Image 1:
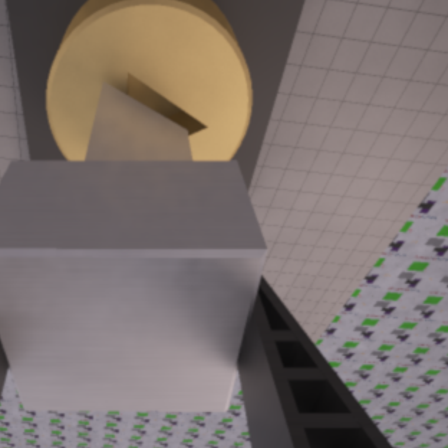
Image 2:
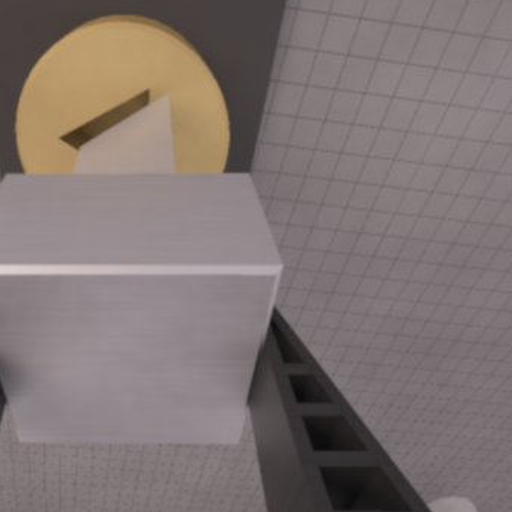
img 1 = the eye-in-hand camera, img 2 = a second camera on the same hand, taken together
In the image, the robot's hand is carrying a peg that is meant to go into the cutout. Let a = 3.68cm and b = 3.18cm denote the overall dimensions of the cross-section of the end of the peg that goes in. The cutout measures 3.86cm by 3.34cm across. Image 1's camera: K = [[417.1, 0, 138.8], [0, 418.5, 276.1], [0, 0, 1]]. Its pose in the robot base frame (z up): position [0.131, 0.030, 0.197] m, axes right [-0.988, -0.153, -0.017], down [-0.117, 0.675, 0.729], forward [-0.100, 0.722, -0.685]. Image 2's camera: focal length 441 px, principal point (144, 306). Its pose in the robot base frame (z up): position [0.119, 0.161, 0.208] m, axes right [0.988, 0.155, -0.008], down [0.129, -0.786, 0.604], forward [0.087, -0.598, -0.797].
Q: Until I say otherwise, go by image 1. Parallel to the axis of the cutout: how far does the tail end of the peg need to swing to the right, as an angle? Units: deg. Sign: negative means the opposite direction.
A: 0

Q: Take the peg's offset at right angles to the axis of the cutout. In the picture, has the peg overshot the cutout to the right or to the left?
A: It has overshot to the left.

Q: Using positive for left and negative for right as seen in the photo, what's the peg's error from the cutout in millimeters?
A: +8 mm

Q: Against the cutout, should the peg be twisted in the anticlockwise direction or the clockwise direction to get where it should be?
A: clockwise

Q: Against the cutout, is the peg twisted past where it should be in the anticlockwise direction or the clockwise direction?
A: anticlockwise

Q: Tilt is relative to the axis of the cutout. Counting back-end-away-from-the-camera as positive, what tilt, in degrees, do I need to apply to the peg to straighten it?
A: 5 degrees

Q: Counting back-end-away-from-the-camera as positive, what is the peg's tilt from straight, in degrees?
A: -5 degrees
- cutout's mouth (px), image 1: (153, 123)
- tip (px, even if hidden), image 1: (133, 129)
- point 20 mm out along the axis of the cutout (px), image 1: (154, 149)
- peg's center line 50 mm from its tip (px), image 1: (129, 196)
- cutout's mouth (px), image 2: (117, 141)
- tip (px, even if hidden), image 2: (138, 145)
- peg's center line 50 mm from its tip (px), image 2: (134, 215)
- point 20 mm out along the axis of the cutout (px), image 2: (113, 159)
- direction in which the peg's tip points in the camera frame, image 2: [0.01, -0.67, 0.74]
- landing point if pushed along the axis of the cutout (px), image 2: (138, 141)
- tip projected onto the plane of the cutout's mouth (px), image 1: (133, 123)
